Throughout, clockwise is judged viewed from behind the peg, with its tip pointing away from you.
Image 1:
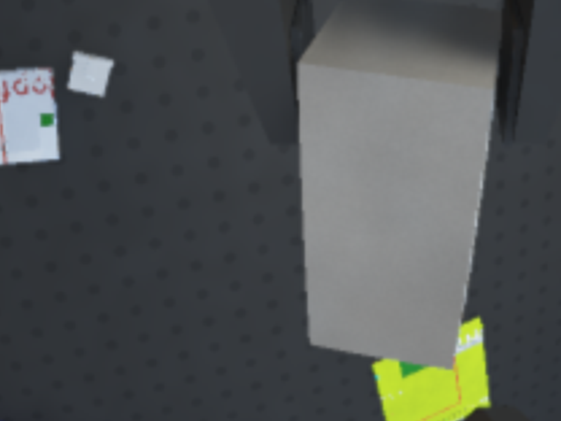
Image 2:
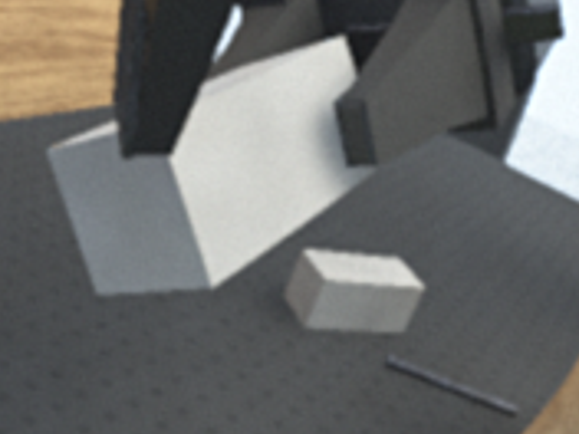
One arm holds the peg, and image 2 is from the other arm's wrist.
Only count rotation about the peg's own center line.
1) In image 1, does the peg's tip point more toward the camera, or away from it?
away
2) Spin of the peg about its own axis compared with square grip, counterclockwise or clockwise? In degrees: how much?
clockwise, 10°
